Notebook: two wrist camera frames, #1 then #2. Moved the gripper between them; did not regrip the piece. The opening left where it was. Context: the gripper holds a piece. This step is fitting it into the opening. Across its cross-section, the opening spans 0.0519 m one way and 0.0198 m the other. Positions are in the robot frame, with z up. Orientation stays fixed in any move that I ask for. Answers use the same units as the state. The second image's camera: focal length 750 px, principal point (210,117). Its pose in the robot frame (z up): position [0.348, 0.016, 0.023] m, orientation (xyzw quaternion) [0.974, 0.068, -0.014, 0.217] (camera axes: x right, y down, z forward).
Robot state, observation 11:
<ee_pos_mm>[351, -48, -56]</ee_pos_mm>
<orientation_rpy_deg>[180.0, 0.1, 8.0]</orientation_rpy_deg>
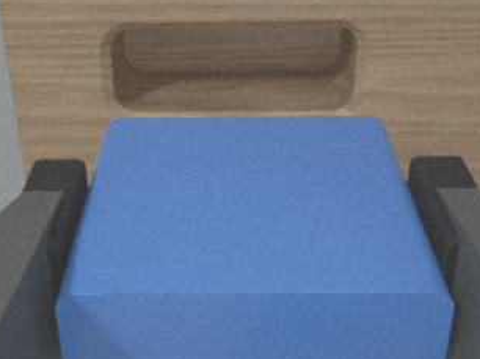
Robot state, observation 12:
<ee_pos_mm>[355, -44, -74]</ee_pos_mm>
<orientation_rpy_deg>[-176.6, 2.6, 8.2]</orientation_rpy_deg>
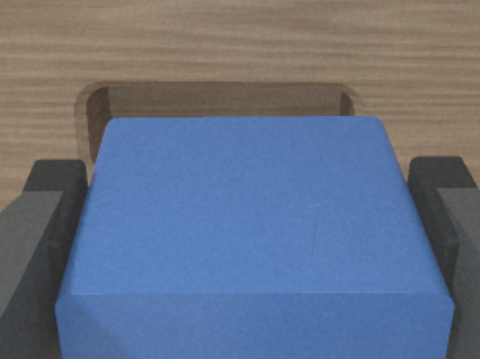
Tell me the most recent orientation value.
[-176.6, 2.6, 8.2]

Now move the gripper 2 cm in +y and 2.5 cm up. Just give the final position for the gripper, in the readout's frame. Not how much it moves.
[355, -24, -49]
